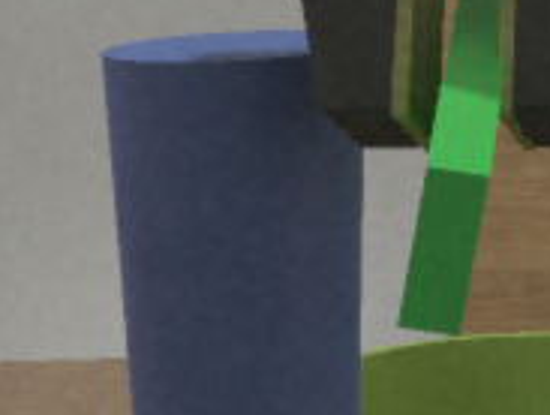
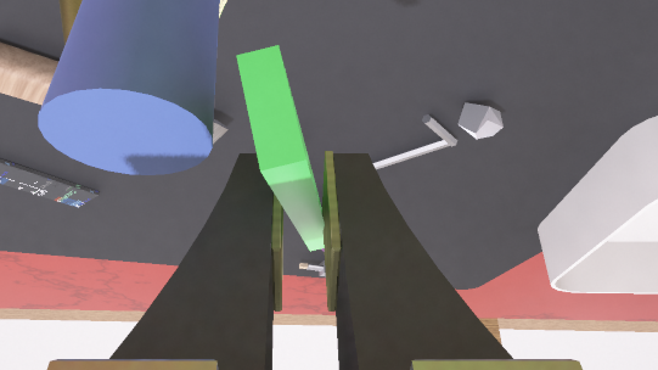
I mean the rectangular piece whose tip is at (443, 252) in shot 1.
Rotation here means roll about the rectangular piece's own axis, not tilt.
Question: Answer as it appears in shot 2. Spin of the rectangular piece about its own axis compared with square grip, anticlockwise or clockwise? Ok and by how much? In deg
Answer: anticlockwise, 13°
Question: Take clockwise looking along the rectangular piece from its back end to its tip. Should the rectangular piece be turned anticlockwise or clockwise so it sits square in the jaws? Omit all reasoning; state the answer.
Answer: clockwise
